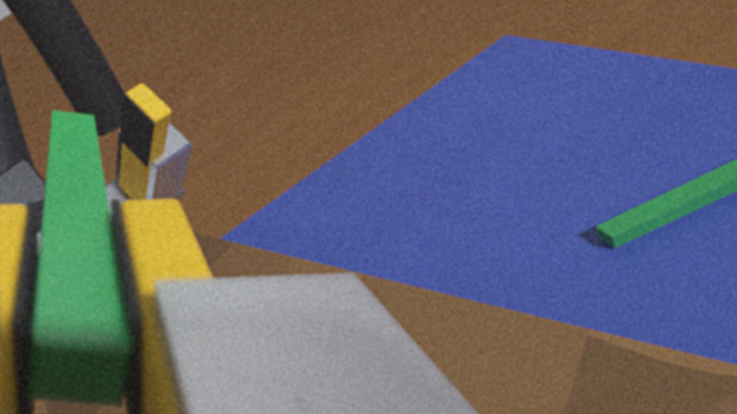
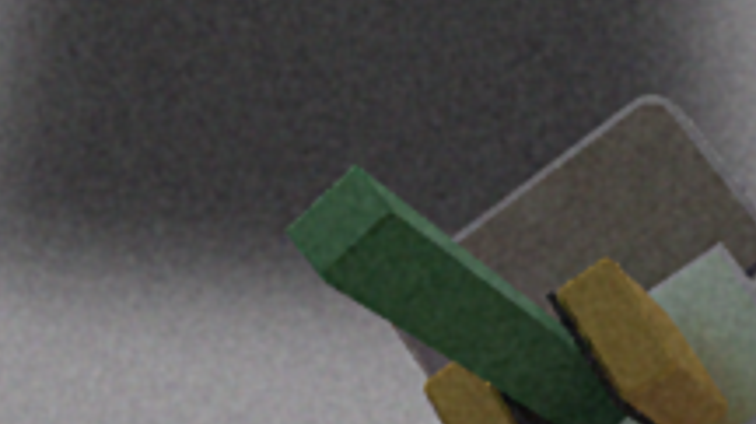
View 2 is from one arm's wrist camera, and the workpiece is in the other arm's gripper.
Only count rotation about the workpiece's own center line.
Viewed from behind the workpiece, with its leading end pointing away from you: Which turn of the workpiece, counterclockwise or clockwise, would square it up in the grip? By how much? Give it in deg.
9° counterclockwise

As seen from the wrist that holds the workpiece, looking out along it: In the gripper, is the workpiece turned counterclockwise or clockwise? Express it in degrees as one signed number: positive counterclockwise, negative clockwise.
-9

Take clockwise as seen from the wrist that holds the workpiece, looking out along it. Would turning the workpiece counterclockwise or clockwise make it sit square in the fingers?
Counterclockwise

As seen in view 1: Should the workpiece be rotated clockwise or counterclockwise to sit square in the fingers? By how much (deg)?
9° counterclockwise
